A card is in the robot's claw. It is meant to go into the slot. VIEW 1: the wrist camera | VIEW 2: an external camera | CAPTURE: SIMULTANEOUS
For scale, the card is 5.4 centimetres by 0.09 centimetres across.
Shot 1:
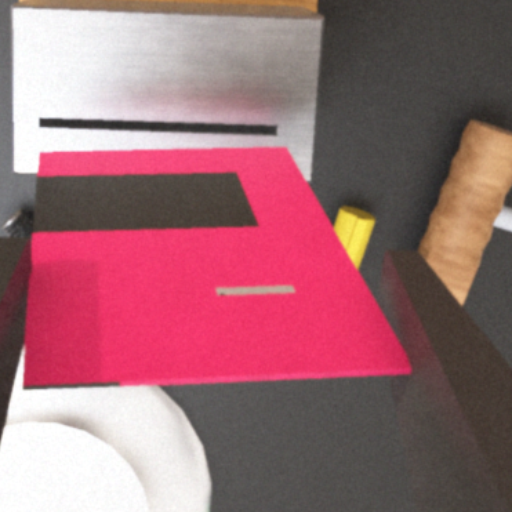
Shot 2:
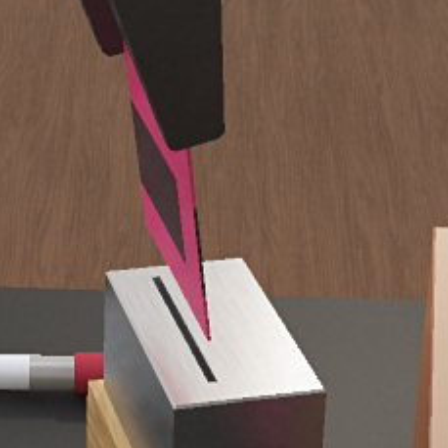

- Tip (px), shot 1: (164, 150)
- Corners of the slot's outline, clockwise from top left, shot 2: (151, 277), (160, 276), (217, 381), (208, 382)
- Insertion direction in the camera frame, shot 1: [-0.02, -0.25, 0.97]

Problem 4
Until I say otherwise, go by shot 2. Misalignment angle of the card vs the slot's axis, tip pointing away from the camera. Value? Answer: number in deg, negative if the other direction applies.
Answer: +8

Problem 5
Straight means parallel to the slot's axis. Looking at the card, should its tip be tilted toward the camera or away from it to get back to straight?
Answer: toward
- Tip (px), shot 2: (177, 280)
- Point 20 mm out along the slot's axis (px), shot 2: (185, 258)
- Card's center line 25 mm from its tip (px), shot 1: (176, 197)
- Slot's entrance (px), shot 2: (183, 327)

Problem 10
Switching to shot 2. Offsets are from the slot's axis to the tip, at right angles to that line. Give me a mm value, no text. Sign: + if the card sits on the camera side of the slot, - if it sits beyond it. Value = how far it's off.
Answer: 2.1

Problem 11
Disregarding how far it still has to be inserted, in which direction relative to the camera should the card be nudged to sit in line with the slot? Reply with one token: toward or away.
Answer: away

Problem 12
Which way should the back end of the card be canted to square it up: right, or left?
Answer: It should be canted right.

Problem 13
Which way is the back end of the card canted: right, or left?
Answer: It's canted left.
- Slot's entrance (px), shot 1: (158, 126)
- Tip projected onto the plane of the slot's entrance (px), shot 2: (175, 330)
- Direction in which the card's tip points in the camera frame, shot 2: [0.12, 0.81, 0.57]
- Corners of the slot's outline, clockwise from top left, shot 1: (38, 117), (277, 125), (276, 135), (38, 127)
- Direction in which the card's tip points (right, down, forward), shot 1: [-0.11, -0.40, 0.91]
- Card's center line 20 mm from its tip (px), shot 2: (169, 216)
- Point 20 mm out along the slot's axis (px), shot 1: (157, 144)
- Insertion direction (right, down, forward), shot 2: [-0.01, 0.89, 0.46]
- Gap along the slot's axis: 14.7 mm
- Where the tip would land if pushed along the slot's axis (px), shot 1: (164, 137)

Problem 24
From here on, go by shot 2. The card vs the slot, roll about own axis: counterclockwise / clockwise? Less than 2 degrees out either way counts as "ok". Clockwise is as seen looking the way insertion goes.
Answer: ok

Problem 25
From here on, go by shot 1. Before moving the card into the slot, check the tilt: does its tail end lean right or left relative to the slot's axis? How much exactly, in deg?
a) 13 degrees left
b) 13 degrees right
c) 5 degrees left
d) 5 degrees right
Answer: d

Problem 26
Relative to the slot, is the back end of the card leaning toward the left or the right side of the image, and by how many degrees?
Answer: Toward the right side, 5 degrees

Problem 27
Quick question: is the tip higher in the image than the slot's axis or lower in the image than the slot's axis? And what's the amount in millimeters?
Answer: 2.5 mm lower

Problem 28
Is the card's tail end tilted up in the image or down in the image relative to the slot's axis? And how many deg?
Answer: 9 degrees down

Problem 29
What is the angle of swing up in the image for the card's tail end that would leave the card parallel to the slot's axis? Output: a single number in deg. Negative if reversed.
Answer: +9
